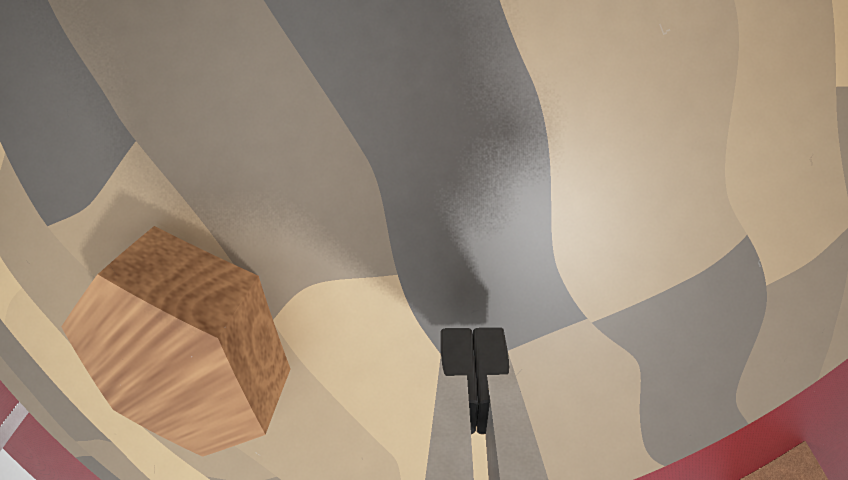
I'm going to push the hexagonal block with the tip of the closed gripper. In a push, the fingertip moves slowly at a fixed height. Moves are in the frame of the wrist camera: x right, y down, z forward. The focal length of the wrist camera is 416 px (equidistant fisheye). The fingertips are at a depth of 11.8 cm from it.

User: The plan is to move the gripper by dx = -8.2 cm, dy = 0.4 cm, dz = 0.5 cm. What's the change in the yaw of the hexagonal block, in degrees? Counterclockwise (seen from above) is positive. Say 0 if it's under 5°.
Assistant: 0

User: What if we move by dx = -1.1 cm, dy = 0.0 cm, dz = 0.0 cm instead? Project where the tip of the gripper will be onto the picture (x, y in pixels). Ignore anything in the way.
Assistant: [435, 345]

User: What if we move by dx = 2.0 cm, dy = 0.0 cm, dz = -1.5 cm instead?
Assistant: [553, 355]

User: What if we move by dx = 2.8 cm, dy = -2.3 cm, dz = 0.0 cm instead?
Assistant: [565, 266]

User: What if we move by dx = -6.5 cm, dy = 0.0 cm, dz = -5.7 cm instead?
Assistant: [146, 405]
